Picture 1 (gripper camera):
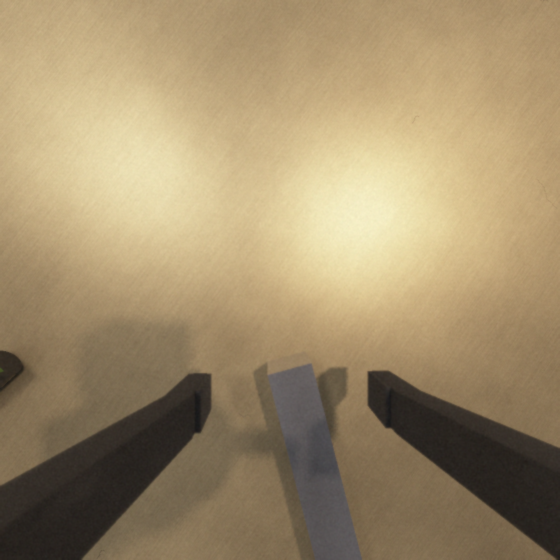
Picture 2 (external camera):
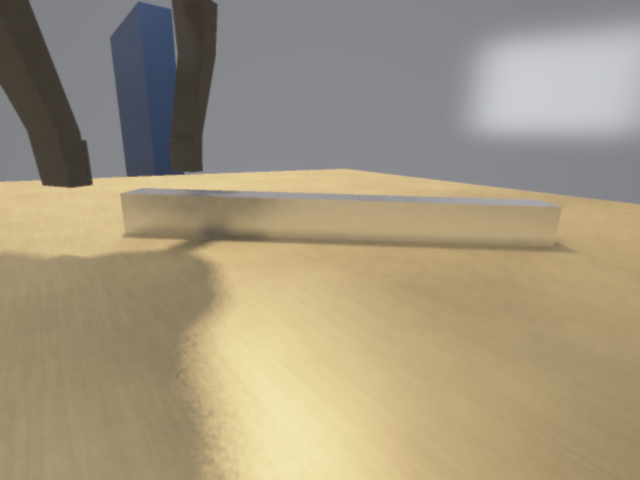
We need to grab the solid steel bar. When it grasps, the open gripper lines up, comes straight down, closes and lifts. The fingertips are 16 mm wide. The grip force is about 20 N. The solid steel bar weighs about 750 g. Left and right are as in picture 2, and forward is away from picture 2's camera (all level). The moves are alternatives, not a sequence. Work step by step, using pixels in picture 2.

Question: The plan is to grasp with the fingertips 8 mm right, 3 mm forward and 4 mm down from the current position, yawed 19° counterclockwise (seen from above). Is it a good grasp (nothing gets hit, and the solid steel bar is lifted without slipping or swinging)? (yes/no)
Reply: Open fingertips: (179, 177) and (126, 193)
Their height above the table: 24 mm
Way in: clear.
Between the pads: nothing. They close 4 mm short of it.
Answer: no

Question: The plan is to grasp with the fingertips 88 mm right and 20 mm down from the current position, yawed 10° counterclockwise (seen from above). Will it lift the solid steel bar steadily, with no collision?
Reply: Open fingertips: (296, 235) and (314, 207)
Their height above the table: 8 mm
Way in: clear.
The fingers overlap it by 13 mm from their tips.
Width at the pads: 22 mm
Once gripped, the pads press on it head-on.
Weight: about 750 g
Center of mass: (336, 215), 16 mm horizontally from the middle of where it's gripped
The pads can hold that.
Answer: Yes.

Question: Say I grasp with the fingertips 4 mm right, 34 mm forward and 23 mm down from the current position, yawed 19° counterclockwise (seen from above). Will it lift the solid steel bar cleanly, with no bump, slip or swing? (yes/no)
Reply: Open fingertips: (193, 198) and (155, 219)
Their height above the table: 5 mm
Way in: a finger hits the solid steel bar at (166, 192).
Answer: no

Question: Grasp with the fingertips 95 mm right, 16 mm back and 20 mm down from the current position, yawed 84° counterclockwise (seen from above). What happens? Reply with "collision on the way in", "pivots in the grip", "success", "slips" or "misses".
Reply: Open fingertips: (260, 218) and (389, 234)
Their height above the table: 8 mm
Way in: a finger hits the solid steel bar at (251, 197).
Answer: collision on the way in

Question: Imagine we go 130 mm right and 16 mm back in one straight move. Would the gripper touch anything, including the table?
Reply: Path of the gripper's tip: (139, 176) to (395, 187)
Height above the table: 28 mm to 28 mm
Nothing is in the way.
Answer: No

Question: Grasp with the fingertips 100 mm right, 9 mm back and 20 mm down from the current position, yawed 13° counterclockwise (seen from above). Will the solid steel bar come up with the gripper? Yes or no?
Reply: Open fingertips: (327, 241) and (331, 210)
Their height above the table: 8 mm
Way in: clear.
The fingers overlap it by 13 mm from their tips.
Width at the pads: 21 mm
Once gripped, the pads press on it head-on.
Weight: about 750 g
Center of mass: (336, 215), 3 mm horizontally from the middle of where it's gripped
The pads can hold that.
Answer: Yes
